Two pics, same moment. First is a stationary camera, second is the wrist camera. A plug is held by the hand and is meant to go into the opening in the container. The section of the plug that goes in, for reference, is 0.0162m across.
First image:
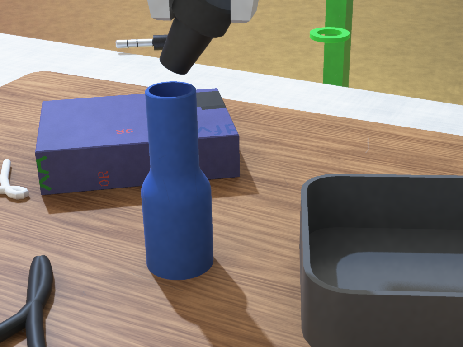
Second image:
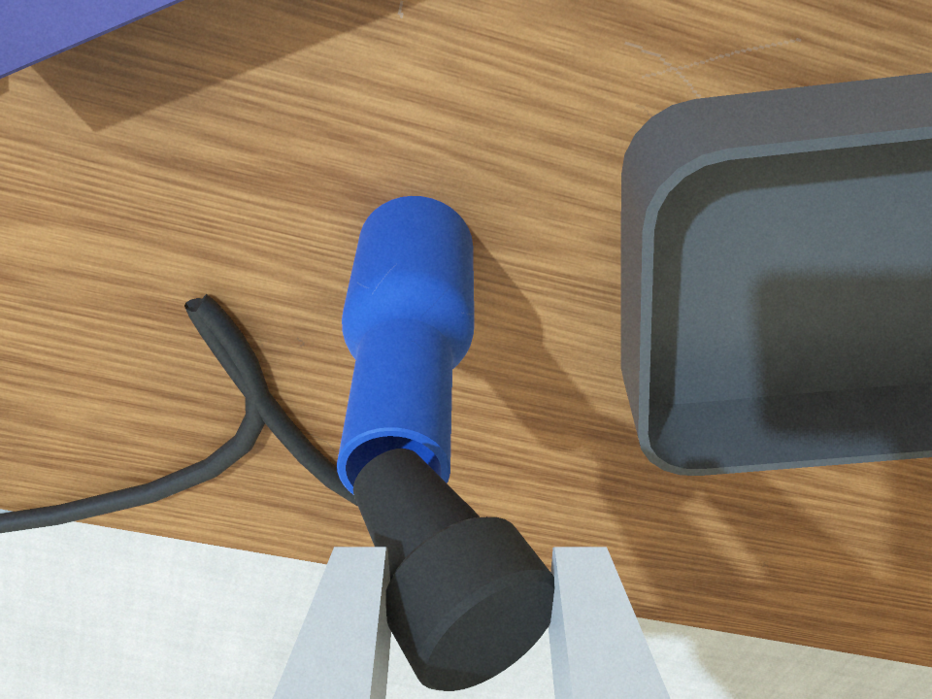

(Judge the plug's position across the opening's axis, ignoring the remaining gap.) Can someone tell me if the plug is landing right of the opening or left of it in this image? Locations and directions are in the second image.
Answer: It's landing left of it.
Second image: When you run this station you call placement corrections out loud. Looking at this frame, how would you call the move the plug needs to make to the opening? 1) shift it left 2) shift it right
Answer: 2
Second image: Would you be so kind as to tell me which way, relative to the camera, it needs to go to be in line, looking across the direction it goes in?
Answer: Away from the camera
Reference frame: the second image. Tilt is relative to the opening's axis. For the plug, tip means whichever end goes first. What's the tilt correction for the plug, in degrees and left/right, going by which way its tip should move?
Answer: 30° right
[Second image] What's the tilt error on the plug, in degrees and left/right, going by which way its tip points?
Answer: 30° left
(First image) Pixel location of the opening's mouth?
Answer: [170, 89]
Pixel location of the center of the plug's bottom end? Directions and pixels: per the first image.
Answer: [173, 65]
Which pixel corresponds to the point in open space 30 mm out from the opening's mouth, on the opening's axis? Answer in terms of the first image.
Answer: [166, 12]
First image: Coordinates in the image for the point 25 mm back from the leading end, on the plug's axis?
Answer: [202, 11]
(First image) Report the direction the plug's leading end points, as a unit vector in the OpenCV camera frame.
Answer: [-0.47, 0.73, 0.50]
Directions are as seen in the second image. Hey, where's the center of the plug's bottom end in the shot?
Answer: [388, 478]
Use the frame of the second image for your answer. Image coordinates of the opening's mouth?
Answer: [393, 471]
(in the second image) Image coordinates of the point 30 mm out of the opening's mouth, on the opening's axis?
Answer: [378, 620]
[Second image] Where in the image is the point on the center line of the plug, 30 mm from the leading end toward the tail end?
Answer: [483, 621]
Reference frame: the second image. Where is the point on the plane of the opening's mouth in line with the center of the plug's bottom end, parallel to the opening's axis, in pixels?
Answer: [391, 444]
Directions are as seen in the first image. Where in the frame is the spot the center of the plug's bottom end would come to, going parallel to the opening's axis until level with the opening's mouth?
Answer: [174, 84]
